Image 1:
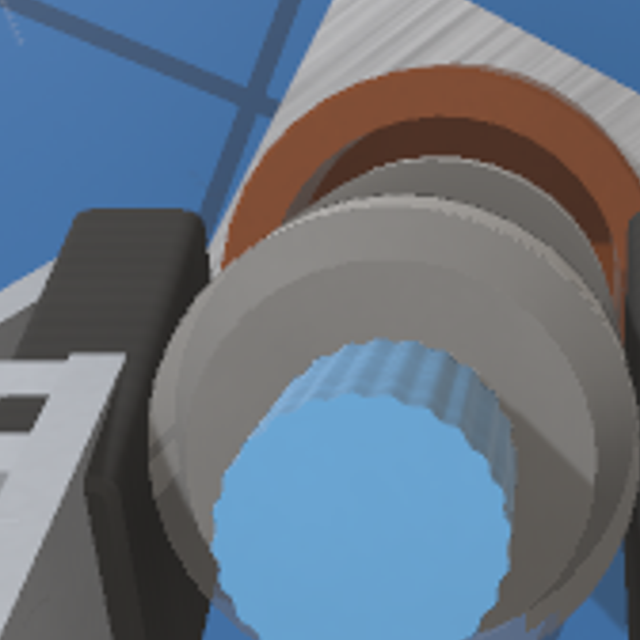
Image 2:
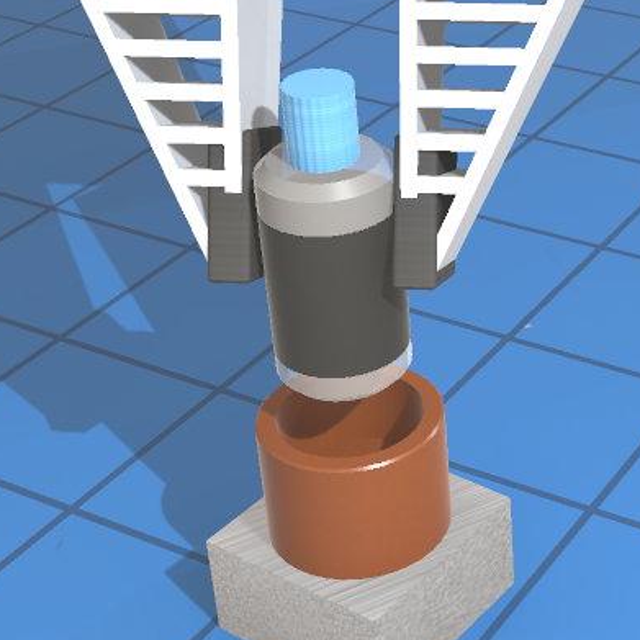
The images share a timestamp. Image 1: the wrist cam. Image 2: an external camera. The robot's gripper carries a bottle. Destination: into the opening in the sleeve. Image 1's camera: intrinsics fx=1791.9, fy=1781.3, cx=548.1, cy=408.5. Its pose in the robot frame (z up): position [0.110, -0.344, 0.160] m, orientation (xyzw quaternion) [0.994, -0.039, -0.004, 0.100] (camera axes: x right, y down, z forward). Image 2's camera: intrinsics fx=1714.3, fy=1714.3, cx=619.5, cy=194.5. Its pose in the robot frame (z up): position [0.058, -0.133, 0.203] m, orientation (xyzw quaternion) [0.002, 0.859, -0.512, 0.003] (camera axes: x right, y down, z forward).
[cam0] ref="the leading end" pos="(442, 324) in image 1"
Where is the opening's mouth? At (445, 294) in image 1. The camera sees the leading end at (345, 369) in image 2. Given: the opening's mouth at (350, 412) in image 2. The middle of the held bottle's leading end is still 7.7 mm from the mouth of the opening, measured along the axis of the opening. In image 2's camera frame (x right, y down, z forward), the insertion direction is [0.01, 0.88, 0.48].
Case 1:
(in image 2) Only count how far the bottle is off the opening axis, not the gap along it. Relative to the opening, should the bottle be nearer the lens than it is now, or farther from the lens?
Nearer

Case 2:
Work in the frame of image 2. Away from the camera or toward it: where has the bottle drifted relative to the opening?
Away from it
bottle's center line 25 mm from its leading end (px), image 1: (413, 401)
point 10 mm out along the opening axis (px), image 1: (435, 316)
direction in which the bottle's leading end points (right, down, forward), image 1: [0.00, -0.20, 0.98]
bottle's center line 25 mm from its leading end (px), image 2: (331, 233)
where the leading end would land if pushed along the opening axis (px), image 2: (349, 409)
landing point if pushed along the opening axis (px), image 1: (449, 306)
